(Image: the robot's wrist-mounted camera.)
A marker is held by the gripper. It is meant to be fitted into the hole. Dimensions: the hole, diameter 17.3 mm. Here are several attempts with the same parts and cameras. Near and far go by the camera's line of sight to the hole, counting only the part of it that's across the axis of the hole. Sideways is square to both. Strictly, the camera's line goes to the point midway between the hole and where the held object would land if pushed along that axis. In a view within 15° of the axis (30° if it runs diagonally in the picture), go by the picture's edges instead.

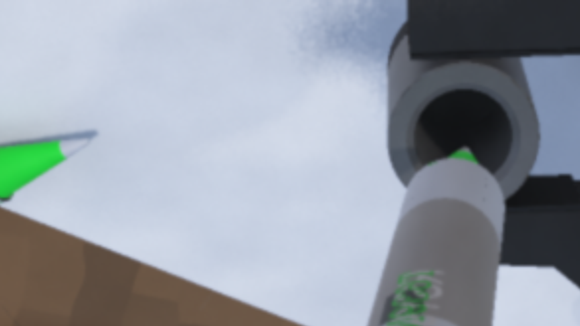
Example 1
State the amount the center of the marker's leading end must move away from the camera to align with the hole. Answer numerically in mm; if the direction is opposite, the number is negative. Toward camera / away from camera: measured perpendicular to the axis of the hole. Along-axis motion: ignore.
1
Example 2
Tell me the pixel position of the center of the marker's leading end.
(464, 151)
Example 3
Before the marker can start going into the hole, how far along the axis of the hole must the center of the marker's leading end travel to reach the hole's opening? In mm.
8 mm

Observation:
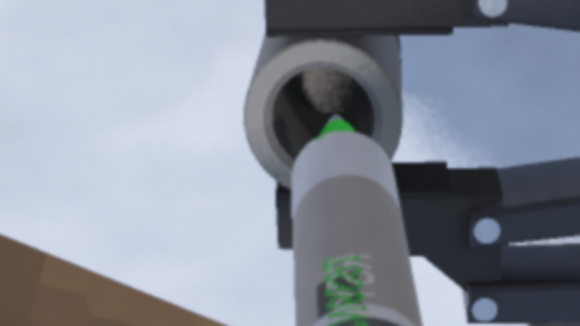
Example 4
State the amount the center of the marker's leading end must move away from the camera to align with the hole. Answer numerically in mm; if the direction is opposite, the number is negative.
1
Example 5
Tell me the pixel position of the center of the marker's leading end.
(336, 119)
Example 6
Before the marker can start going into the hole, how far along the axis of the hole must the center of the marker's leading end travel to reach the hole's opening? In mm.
0 mm

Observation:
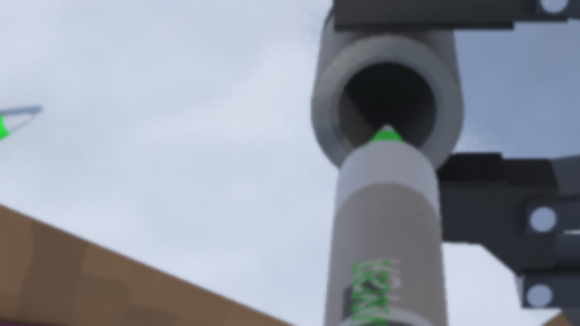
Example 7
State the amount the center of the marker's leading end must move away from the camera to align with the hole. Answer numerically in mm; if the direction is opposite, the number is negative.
0
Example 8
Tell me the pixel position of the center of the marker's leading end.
(387, 129)
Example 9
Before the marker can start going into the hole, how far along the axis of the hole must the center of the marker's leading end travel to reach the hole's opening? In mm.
9 mm

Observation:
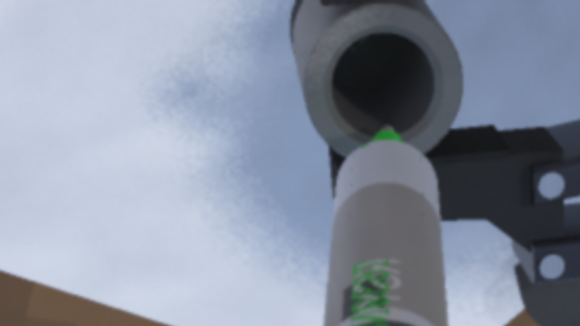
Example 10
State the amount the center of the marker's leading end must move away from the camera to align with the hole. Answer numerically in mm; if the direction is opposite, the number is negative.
-7
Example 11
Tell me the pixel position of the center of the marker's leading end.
(387, 129)
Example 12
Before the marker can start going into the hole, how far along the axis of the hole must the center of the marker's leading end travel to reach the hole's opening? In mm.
0 mm

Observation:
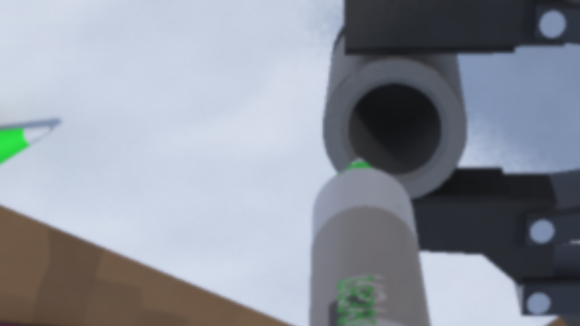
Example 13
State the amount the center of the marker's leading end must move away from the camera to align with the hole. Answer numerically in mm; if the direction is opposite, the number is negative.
1
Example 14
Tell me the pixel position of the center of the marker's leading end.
(359, 162)
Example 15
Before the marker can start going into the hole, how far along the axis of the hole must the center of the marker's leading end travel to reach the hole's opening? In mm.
22 mm

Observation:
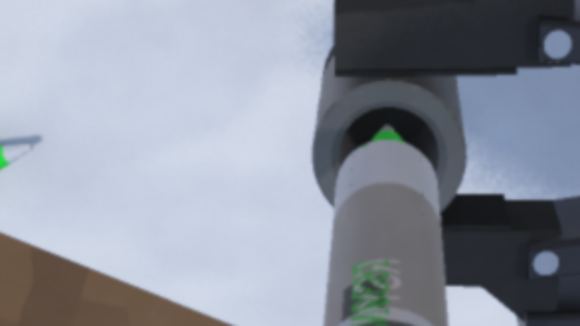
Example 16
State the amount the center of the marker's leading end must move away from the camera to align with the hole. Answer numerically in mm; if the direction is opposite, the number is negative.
6
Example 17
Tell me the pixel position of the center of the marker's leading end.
(387, 129)
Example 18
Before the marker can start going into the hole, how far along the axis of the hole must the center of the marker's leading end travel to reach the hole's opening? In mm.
3 mm

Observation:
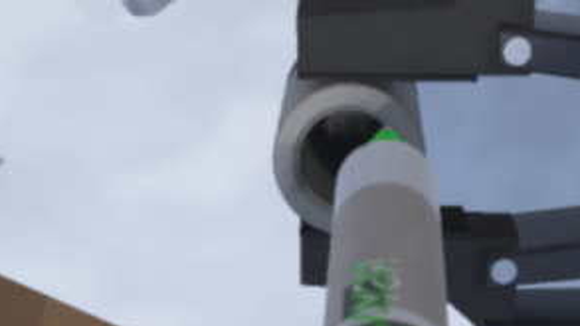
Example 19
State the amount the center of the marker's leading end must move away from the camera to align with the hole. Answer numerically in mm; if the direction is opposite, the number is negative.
7
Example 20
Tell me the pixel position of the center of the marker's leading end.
(387, 129)
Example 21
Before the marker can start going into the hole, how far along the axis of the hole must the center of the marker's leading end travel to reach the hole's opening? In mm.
5 mm

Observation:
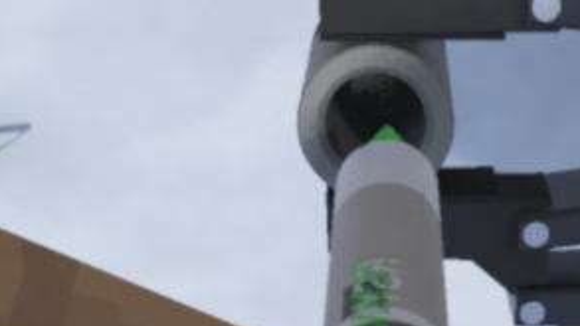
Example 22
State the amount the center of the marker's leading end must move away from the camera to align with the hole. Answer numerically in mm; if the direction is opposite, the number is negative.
0
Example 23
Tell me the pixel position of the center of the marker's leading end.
(387, 129)
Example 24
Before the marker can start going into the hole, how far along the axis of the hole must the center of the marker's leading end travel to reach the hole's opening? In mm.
2 mm
